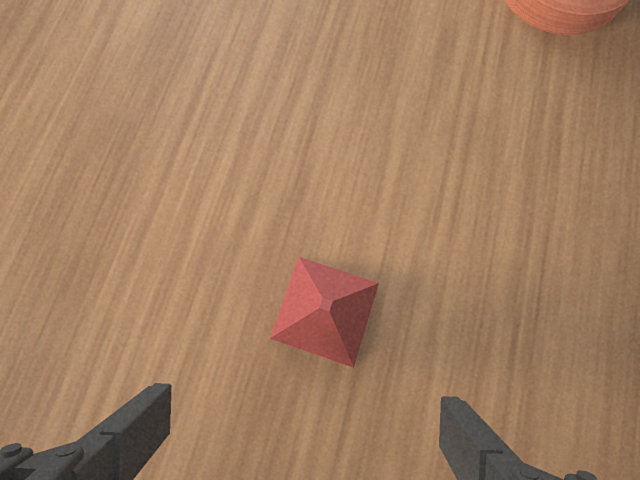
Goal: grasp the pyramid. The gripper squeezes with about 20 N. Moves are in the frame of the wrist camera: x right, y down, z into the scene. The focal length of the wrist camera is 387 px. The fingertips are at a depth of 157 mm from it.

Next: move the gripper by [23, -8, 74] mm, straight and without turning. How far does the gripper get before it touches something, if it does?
About 60 mm

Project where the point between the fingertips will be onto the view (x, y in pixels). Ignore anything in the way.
[348, 346]

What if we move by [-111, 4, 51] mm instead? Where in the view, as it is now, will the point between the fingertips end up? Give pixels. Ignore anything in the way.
[101, 379]
